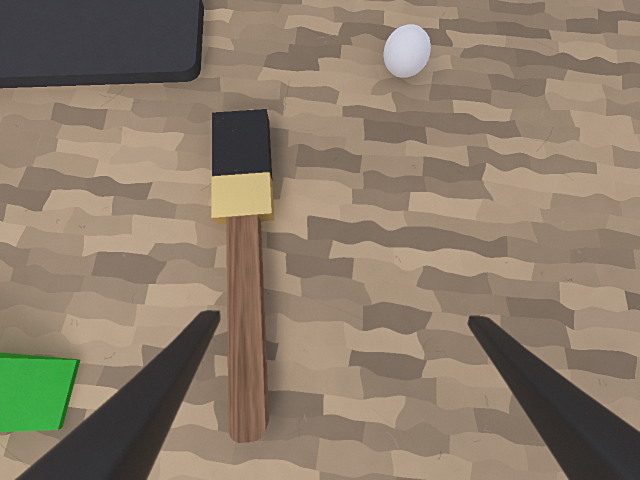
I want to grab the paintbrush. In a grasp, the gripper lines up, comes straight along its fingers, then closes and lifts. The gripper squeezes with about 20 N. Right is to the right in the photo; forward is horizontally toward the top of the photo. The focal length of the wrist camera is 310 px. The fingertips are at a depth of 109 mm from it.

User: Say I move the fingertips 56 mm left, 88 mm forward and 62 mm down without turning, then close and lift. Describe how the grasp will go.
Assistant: It's held firmly, and lifts cleanly.

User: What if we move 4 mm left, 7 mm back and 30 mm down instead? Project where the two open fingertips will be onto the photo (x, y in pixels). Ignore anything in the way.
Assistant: (230, 334) and (428, 338)

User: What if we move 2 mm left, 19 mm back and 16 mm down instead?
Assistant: (223, 367) and (448, 371)
